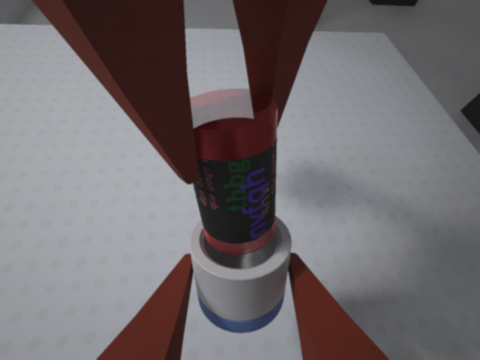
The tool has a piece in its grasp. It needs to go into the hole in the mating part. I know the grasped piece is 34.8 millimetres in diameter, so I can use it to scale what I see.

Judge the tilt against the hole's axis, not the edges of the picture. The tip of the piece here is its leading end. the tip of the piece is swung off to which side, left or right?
right

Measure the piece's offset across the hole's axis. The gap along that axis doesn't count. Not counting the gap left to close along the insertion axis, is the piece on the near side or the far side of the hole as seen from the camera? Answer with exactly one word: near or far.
far

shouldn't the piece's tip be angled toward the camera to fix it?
yes

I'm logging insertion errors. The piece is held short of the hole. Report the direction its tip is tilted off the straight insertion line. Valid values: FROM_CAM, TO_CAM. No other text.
FROM_CAM
